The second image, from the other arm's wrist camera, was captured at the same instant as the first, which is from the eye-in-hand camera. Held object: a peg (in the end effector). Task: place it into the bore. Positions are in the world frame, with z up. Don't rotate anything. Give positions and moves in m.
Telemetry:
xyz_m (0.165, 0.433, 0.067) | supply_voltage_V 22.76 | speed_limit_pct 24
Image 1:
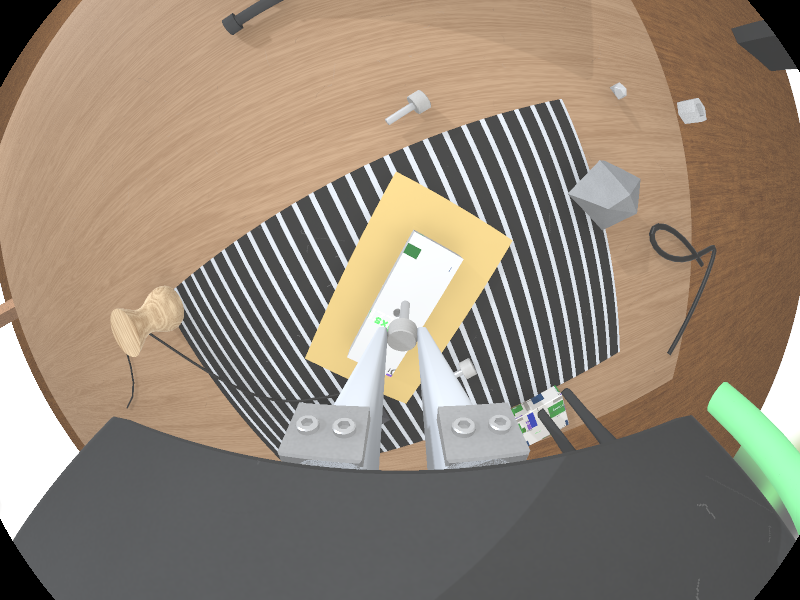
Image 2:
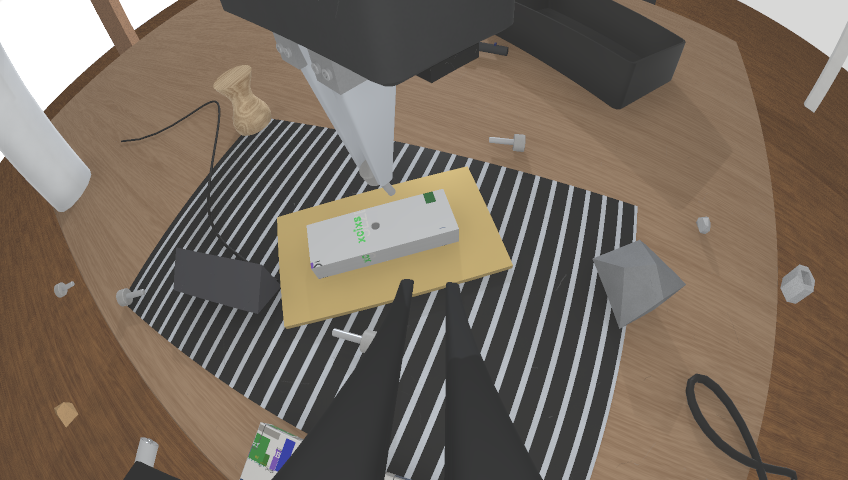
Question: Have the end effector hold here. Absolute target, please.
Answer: (0.165, 0.433, 0.067)
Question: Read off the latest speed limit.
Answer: 24%
